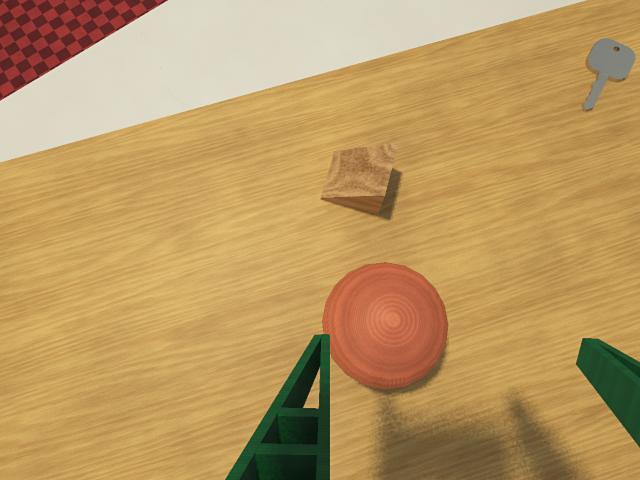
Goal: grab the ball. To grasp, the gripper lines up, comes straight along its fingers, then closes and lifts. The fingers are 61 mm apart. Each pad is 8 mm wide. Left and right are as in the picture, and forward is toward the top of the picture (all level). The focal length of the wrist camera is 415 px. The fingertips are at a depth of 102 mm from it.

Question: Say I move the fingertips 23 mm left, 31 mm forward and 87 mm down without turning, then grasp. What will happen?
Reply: A finger hits the ball on the way in.

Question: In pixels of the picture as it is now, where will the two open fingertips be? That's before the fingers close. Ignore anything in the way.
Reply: [279, 278] and [409, 280]

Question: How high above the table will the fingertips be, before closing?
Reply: 52 mm
